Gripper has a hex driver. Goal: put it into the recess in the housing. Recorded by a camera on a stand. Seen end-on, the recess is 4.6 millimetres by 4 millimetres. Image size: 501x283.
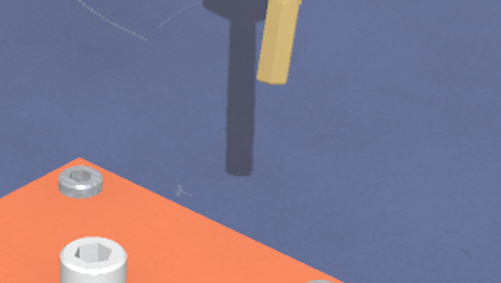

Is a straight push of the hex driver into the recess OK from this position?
Not yet. Tilt the hex driver's top 5 degrees left and 13 degrees toward the camera, pivoting on its bottom. Move the hex driver 20.5 mm left and 26.6 mm toward the camera. Then slide it straight in.
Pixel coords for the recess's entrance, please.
[93, 252]
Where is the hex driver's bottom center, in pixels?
[271, 81]
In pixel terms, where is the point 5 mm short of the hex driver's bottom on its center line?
[278, 41]
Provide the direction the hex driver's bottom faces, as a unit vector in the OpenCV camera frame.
[-0.09, 0.91, 0.41]
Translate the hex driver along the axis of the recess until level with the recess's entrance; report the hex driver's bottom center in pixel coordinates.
[266, 146]
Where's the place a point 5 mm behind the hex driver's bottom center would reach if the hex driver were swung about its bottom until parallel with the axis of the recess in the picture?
[274, 44]
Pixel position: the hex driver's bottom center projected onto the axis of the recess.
[93, 184]
